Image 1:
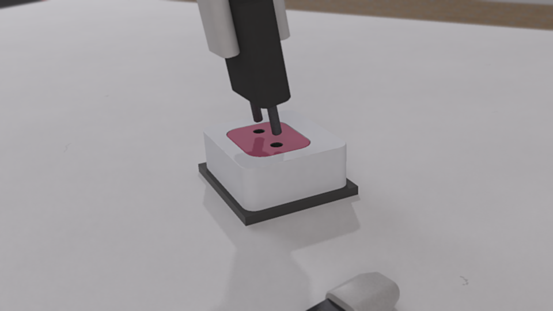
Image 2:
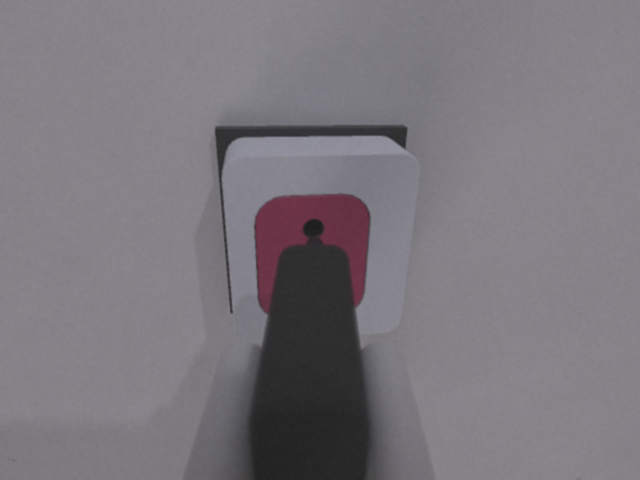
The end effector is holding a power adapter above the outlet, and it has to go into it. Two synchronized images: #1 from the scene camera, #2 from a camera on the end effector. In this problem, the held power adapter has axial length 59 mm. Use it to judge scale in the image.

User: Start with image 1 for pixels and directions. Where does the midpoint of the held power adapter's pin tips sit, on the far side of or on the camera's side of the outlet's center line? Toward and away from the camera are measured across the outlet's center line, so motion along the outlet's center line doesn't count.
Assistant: camera's side
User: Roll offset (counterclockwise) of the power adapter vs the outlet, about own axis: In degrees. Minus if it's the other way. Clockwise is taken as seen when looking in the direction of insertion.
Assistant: +1
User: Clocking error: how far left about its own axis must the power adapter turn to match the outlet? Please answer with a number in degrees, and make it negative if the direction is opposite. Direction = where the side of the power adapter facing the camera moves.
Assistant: +1
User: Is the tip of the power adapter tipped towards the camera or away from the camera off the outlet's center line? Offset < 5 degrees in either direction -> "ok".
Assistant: ok
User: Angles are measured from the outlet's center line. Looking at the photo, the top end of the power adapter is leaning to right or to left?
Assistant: left
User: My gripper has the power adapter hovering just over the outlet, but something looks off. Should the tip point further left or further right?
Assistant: Further left.
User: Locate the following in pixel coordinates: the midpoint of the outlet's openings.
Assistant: [267, 137]
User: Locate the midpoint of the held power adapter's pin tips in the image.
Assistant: [267, 127]
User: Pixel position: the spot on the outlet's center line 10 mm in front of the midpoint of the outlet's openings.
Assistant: [266, 117]
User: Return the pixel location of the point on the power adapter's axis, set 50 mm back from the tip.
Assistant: [244, 17]
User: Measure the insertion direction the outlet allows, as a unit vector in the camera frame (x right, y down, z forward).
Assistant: [0.05, 0.91, 0.41]
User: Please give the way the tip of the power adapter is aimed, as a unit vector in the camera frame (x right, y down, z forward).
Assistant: [0.18, 0.87, 0.46]
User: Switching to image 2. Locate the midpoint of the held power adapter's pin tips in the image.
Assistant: [314, 276]
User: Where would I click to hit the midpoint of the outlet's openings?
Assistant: [312, 261]
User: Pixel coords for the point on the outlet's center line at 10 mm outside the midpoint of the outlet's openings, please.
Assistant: [318, 280]
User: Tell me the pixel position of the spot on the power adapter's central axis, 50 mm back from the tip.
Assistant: [311, 442]
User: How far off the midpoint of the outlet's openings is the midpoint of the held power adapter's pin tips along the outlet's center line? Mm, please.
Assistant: 5.7 mm
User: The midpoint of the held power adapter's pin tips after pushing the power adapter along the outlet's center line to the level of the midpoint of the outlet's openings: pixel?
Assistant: [311, 265]
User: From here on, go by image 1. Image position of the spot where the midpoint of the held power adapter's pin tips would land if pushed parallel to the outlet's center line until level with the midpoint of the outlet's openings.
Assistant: [268, 139]
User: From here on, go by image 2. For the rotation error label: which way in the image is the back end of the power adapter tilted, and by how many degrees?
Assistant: Left, 8°
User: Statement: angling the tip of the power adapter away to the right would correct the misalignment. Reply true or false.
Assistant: false
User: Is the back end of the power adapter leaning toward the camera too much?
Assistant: Yes
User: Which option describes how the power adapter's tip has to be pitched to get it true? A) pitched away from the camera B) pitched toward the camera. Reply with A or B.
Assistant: B
